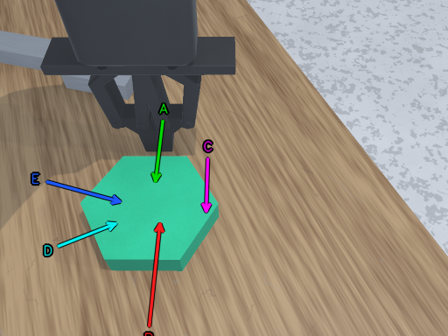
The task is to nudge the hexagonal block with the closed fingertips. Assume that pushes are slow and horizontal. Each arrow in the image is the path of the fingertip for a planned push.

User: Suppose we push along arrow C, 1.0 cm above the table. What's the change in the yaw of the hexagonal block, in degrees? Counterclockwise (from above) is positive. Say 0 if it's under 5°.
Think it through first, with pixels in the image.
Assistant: The push goes from [207, 158] to [206, 211].
In the image, it goes mostly down.
The center of mass is at [151, 210].
The push's line passes right of the center of mass.
Pushing down, right of the center of mass, turns it clockwise.
Answer: -21
